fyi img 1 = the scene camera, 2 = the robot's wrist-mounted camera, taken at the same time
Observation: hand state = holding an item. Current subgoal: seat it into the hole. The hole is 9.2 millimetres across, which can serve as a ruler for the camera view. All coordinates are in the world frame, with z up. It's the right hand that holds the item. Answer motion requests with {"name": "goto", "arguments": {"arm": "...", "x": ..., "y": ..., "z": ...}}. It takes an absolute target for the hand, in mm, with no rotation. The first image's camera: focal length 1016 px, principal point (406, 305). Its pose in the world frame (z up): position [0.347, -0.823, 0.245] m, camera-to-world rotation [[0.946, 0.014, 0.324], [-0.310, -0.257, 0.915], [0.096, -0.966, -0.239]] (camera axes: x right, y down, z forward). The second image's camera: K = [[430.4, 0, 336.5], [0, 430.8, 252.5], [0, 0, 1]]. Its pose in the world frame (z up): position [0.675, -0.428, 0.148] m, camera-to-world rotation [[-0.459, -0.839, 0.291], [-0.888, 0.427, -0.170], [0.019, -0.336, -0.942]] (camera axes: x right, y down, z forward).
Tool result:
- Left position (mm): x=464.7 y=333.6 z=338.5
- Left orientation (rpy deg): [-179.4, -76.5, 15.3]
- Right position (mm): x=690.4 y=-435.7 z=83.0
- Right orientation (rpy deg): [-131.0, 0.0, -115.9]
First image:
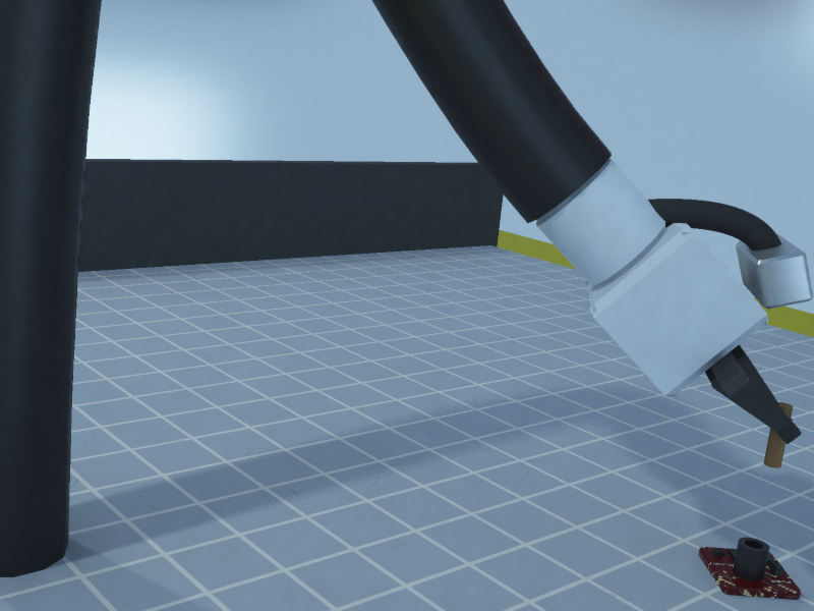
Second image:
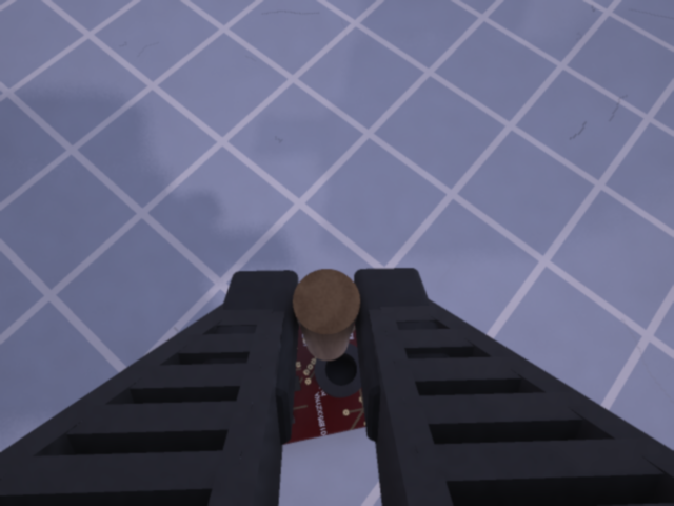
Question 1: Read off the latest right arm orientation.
[-131.0, 0.0, -115.9]

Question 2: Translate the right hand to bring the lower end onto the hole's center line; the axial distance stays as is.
{"name": "goto", "arguments": {"arm": "right", "x": 686.6, "y": -438.1, "z": 83.0}}
